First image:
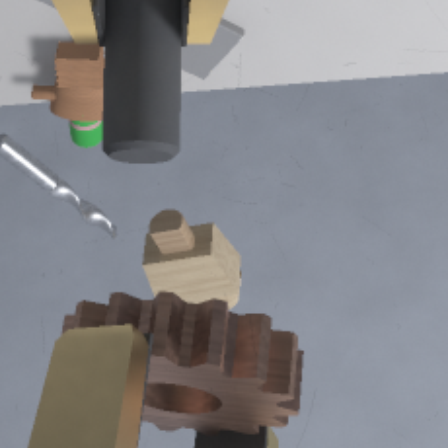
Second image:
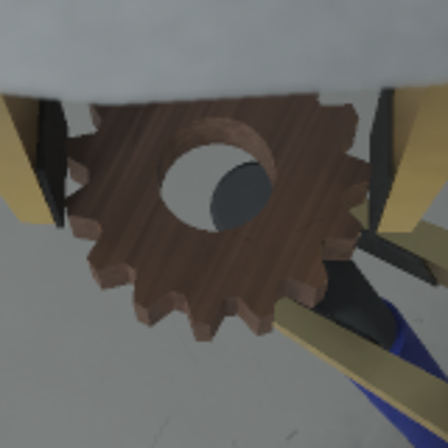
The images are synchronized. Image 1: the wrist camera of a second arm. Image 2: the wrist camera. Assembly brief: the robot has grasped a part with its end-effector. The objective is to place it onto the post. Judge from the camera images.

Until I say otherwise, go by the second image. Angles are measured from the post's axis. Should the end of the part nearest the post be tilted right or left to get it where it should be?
right
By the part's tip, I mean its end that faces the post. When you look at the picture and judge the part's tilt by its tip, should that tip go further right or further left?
The tip should go further right.
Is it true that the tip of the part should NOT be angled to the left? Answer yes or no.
yes
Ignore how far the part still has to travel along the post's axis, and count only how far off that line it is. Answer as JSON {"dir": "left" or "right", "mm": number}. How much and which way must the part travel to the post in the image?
{"dir": "left", "mm": 3.7}
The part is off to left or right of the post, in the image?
Right
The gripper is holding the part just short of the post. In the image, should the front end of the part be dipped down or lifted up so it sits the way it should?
down
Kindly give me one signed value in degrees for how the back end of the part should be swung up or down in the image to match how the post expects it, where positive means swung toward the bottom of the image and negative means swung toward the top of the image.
-2.9°
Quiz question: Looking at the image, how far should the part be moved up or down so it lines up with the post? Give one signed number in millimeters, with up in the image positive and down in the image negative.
+9.0 mm
